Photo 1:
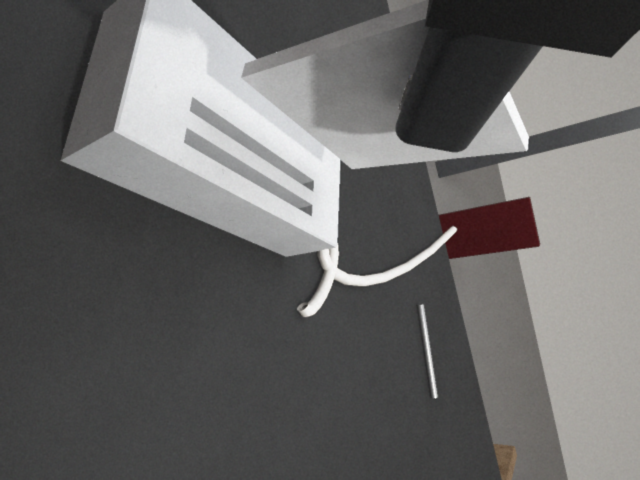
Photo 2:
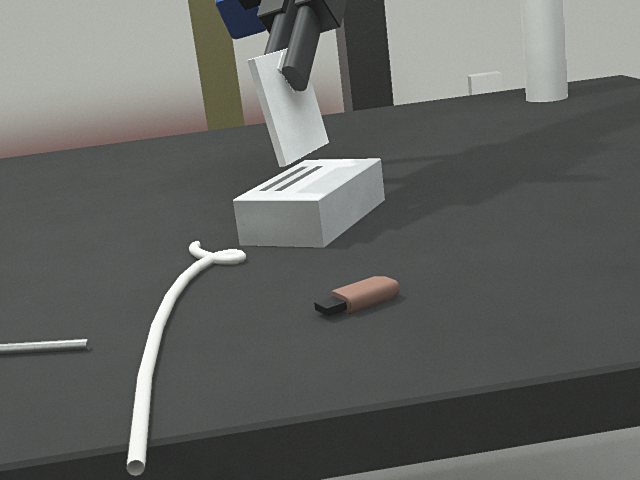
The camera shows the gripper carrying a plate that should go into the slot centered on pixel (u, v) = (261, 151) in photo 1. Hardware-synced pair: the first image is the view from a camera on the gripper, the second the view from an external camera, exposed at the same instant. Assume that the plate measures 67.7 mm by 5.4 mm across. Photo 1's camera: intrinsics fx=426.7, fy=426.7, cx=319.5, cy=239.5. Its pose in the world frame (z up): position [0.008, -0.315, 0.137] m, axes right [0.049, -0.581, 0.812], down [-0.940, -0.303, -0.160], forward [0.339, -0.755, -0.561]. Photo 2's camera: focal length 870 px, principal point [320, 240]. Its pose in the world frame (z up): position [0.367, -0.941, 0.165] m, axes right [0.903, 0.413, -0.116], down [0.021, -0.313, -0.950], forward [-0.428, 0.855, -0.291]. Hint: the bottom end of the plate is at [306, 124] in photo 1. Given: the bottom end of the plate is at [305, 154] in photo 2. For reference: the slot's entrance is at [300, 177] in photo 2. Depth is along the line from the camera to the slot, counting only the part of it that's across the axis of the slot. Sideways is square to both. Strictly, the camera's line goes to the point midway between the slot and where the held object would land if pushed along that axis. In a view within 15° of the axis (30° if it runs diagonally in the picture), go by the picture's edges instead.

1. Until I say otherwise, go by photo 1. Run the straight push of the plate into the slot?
Not yet. Swing the plate's rear end 8° toward the top of the picture and 7° away from the viewer, pivoting on its leading end. Move the plate 3.4 mm toward the bottom of the picture and 9.2 mm toward the viewer. Then push it straight in.
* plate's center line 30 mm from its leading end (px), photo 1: [375, 111]
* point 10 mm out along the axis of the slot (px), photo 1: [281, 144]
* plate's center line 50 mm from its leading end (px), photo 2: [284, 82]
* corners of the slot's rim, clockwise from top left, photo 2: [274, 190], [316, 166], [324, 166], [281, 190]
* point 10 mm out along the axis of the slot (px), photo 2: [298, 163]
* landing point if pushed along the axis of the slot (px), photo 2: [308, 179]
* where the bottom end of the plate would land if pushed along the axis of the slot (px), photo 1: [271, 137]
